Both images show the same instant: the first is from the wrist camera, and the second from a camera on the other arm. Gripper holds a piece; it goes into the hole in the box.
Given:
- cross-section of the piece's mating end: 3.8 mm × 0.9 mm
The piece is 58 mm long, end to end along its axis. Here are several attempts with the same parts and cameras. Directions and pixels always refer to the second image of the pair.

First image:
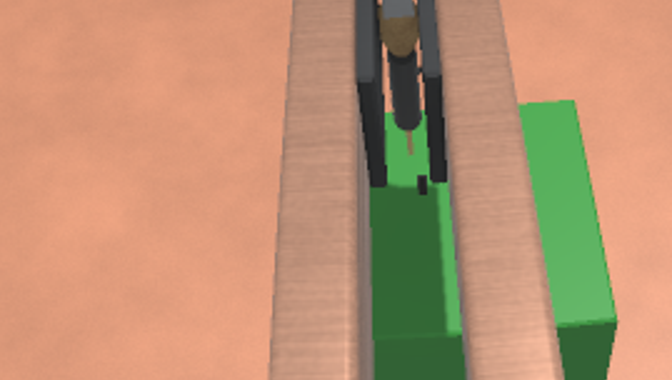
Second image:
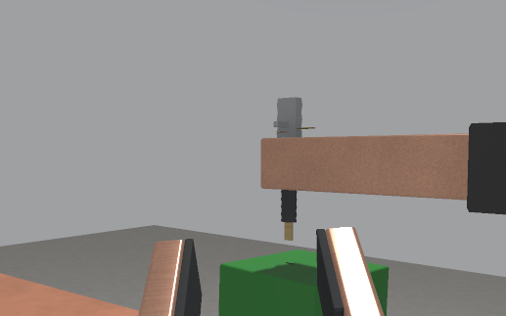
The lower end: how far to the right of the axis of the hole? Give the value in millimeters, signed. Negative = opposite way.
-1.0
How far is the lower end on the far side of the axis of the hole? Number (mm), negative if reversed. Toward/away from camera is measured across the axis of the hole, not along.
-1.1
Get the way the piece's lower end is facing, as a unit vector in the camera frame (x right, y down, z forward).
[0.00, 1.00, 0.06]

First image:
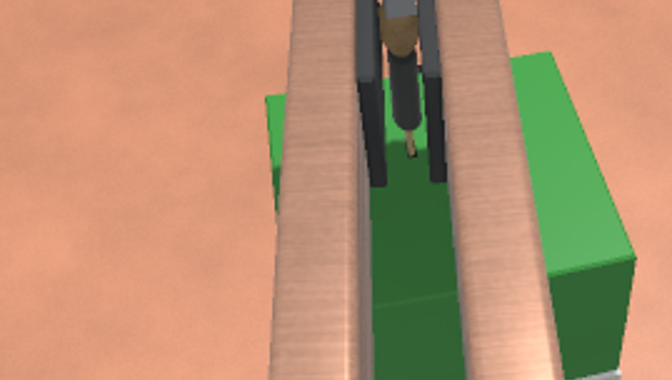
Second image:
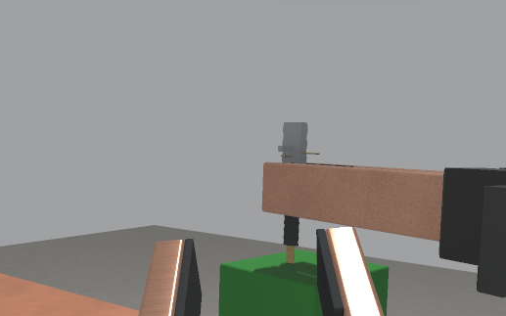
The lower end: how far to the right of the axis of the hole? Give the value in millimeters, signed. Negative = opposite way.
-0.1
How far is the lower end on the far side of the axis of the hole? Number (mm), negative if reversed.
-0.1
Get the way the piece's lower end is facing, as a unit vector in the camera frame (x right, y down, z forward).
[-0.04, 1.00, 0.07]

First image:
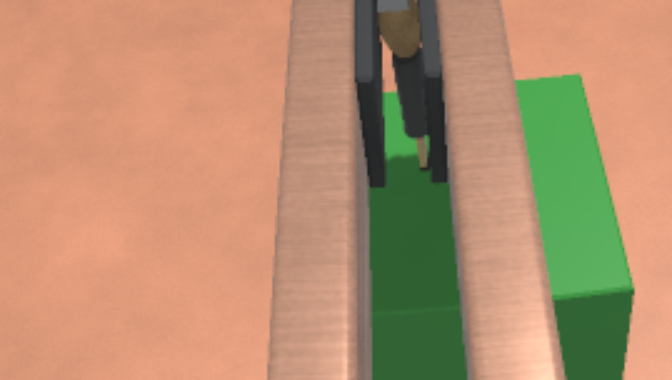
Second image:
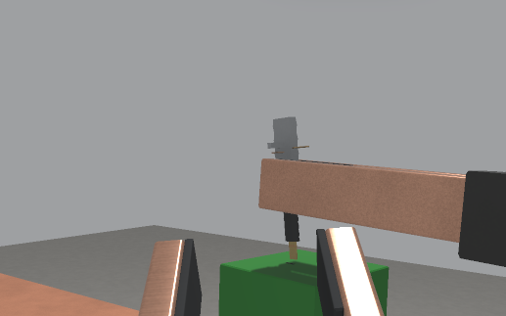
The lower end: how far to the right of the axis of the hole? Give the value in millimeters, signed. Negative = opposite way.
1.4
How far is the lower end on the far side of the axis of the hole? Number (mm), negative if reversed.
-1.1
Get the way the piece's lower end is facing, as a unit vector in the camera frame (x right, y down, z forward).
[0.07, 1.00, 0.05]

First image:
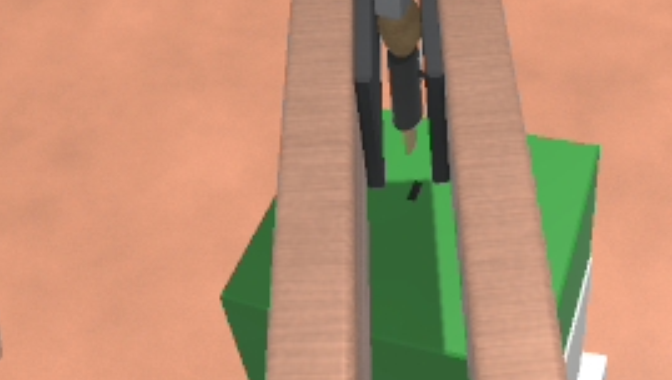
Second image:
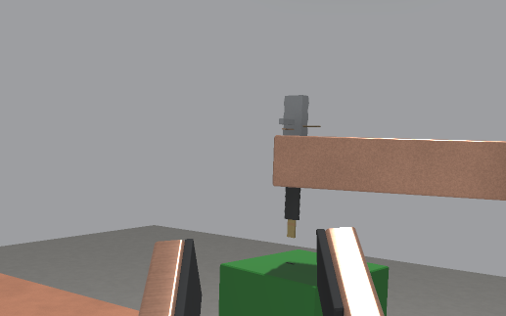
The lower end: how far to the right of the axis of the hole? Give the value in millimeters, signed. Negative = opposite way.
0.0
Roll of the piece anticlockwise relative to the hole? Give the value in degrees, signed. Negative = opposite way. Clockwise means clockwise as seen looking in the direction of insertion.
0
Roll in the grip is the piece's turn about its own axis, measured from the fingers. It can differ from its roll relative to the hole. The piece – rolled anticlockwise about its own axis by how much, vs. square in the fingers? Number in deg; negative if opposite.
-20
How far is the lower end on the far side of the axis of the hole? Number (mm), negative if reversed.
0.1
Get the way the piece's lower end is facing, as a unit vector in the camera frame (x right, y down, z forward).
[-0.03, 1.00, 0.08]

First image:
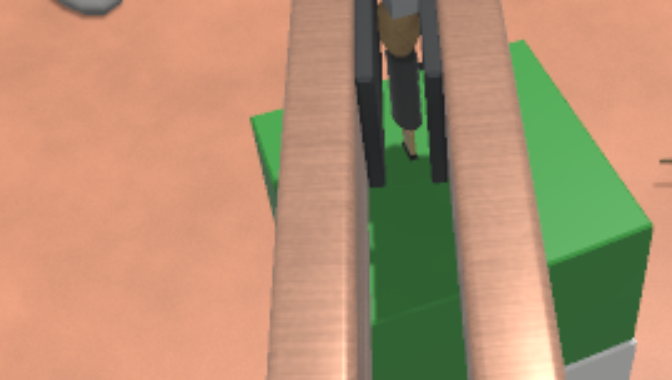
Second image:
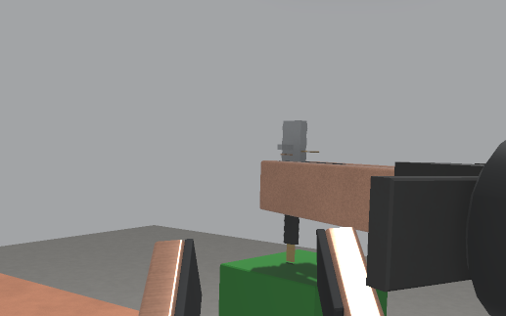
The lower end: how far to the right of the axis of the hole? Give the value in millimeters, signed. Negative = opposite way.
0.0
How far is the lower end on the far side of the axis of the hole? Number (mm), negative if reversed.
-0.1
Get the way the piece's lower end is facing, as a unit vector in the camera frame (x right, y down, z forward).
[-0.03, 1.00, 0.07]
